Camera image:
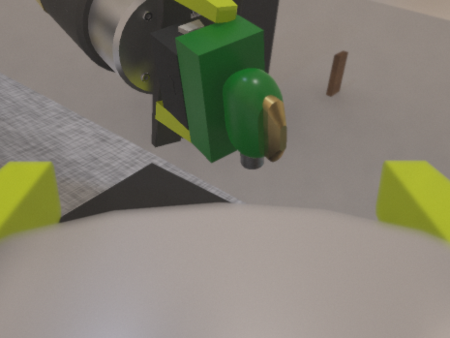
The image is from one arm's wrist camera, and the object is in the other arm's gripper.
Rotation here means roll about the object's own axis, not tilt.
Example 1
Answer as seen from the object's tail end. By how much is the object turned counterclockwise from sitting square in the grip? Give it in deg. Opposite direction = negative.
-13
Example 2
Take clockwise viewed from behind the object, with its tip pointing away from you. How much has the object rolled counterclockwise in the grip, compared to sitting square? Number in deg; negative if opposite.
-13
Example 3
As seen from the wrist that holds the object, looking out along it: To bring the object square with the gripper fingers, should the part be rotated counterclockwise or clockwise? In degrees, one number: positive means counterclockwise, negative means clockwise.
+13
